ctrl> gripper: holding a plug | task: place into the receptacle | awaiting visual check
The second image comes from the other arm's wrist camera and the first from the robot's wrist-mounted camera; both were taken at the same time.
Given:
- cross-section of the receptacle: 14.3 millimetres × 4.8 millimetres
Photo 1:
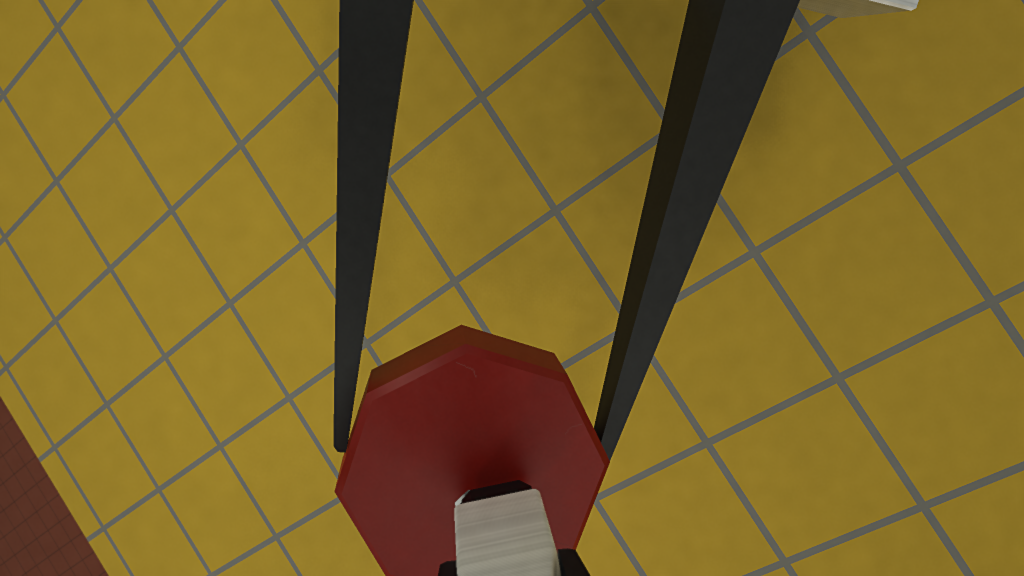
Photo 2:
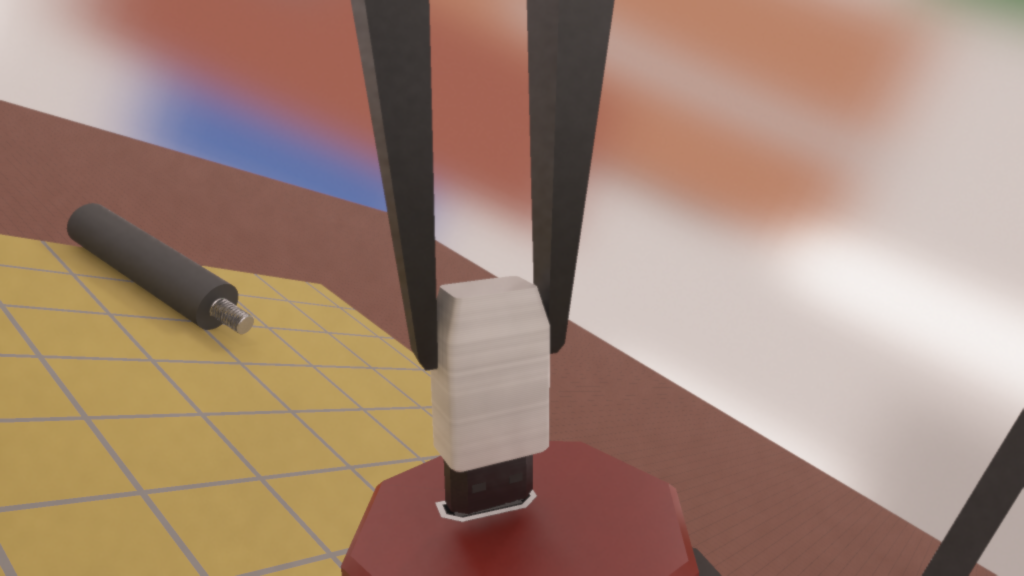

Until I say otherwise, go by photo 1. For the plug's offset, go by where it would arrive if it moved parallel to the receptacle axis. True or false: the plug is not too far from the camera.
True

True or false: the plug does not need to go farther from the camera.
False

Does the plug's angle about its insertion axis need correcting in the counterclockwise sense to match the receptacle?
No.

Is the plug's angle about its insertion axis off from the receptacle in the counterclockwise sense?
Yes.

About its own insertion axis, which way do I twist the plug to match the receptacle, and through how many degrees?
Clockwise, through 7 degrees.
